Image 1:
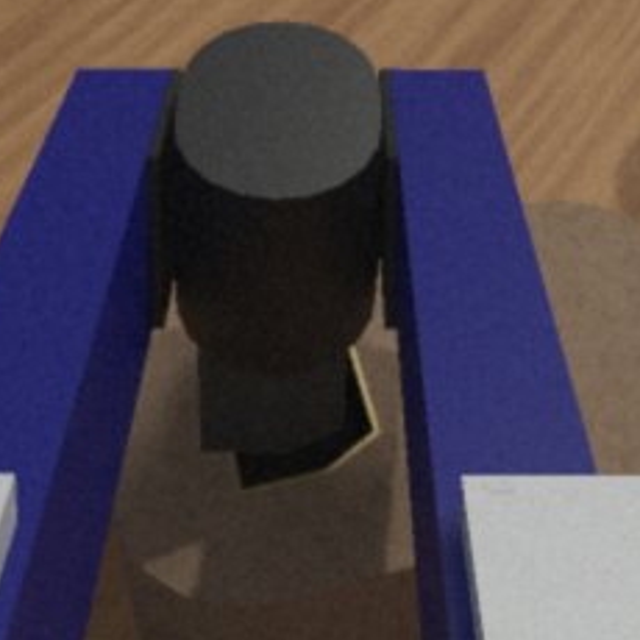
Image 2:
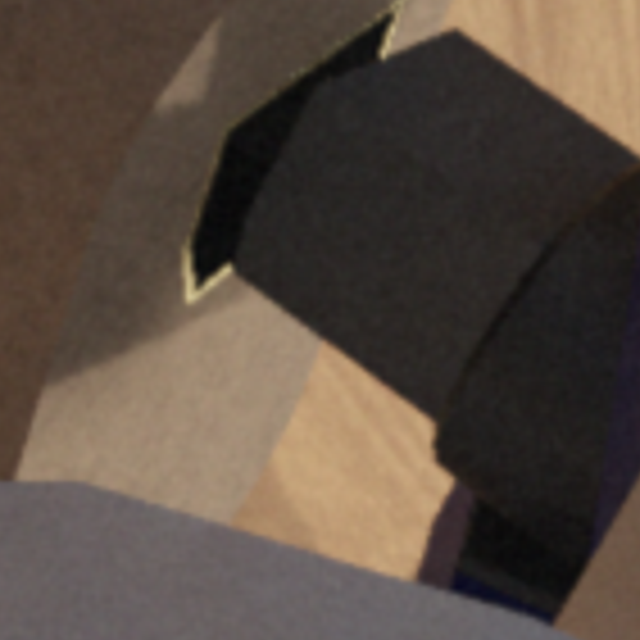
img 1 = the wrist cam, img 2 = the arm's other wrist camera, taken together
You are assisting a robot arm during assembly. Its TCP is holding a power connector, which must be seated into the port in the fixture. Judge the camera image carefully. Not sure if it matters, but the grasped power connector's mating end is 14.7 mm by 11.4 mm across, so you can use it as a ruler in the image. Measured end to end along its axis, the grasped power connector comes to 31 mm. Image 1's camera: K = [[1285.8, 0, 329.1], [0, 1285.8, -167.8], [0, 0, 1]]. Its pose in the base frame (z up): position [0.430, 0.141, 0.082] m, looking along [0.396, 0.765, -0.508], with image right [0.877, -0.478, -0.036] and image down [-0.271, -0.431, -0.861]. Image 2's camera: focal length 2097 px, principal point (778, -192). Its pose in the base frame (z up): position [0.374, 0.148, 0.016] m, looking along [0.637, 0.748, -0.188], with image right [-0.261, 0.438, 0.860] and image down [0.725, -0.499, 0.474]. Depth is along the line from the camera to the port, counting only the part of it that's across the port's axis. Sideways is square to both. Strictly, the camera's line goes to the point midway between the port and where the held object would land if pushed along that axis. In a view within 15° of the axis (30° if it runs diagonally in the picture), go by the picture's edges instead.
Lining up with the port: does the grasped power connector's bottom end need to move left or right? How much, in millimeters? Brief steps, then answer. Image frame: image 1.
Tip at (275, 374), port at (292, 393)
Gap along the axis ≈ 1.9 mm
Pushed straight in, it lands at (276, 388)
Its miss has a component of 15.8 px left
Scale that way ≈ 11.69 px/mm
Offset = 15.8 / 11.69 = 1.4 mm
Final answer: right, 1.4 mm

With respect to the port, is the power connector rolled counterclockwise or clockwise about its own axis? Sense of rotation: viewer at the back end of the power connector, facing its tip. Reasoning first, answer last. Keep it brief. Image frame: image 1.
Across its tip, its midline runs from (208, 372) to (342, 375)
Matched to the port, that would run from (209, 387) to (340, 361)
So it's rolled about 14° clockwise
Final answer: clockwise

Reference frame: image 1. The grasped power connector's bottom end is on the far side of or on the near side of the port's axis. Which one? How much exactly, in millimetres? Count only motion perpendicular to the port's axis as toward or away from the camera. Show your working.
Image 1: tip at (275, 374), port at (292, 393)
Image 2: tip at (335, 146), port at (286, 154)
Let g be the gap along the axis, d the offset away from image 1's camera, and s the offset to the right in image 1
s ≈ -1.3 mm
In image 1 it looks 1.7 mm out along the axis: 0.59 g + 0.81 d + 0.01 s = 1.7
In image 2 it looks 1.8 mm out along the axis: 0.95 g + 0.25 d + 0.16 s = 1.8
Solving: g = 1.9 mm, d = 0.7 mm
Final answer: far side, 0.7 mm

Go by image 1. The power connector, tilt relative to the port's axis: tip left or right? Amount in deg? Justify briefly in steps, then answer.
Tip at (275, 374)
30 mm back along its center line: (279, 114)
If it were straight, that would be at (251, 109)
The difference has a component of 27.0 px right
At about 13.69 px/mm, that's 27.0 / 13.69 = 2.0 mm
Its back end leans asin(2.0 / 30) = 4° that way, so its tip points left
Final answer: left, 4 degrees

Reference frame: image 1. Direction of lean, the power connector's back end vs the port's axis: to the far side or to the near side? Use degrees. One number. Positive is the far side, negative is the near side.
-1
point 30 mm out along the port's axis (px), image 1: (272, 133)
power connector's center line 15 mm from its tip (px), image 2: (582, 325)
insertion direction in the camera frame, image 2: [-0.86, -0.47, 0.19]
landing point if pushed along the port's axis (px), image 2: (303, 127)
